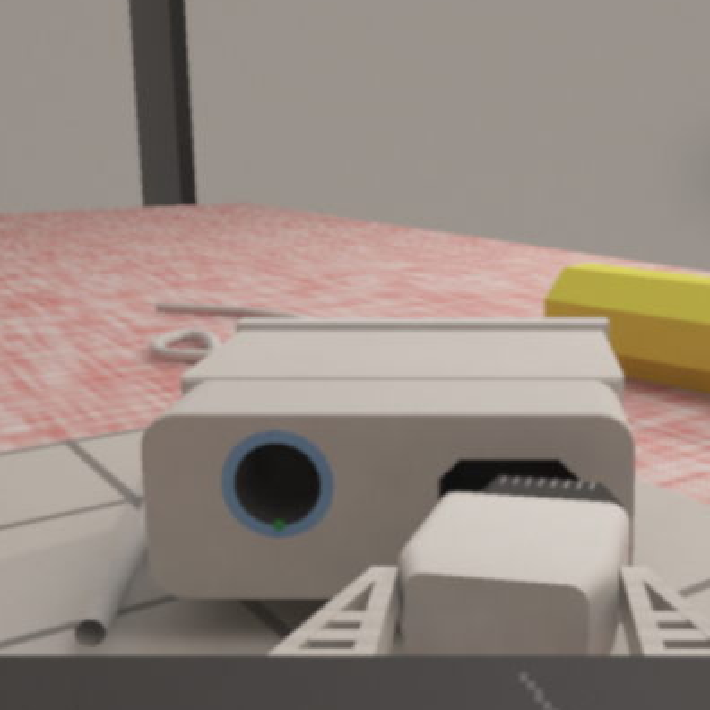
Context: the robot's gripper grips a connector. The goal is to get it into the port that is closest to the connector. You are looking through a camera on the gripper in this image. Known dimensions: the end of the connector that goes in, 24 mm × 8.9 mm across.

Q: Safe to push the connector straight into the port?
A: No. Tilt the connector's rear end 11.2 deg right, pivoting on its leading end. Move the connector 6.6 mm left. Then guide it straight in.
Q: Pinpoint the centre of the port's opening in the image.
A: (509, 484)
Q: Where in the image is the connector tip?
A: (549, 504)
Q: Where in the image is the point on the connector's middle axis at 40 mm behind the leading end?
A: (499, 613)
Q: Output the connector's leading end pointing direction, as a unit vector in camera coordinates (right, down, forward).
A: [0.20, -0.17, 0.96]
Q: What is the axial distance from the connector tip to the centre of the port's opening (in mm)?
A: 10.2 mm
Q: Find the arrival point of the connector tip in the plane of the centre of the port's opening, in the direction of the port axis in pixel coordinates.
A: (547, 483)
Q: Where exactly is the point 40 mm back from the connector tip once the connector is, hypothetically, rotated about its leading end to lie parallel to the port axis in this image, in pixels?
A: (562, 621)
